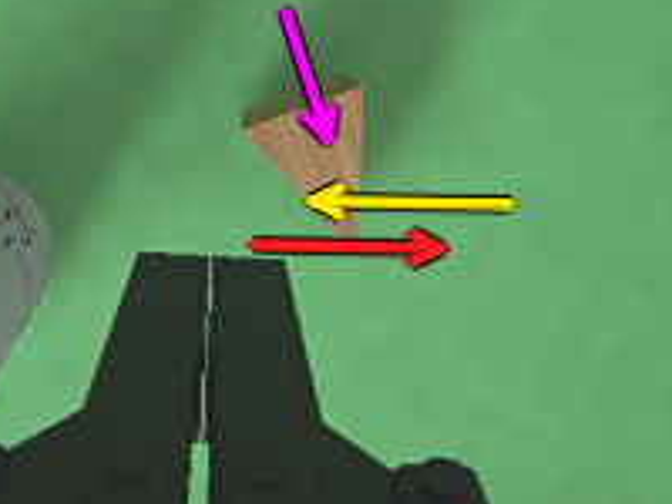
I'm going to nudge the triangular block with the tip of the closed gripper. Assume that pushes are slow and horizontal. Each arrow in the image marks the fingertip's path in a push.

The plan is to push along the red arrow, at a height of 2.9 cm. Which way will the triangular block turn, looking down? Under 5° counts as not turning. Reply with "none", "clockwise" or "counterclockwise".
counterclockwise
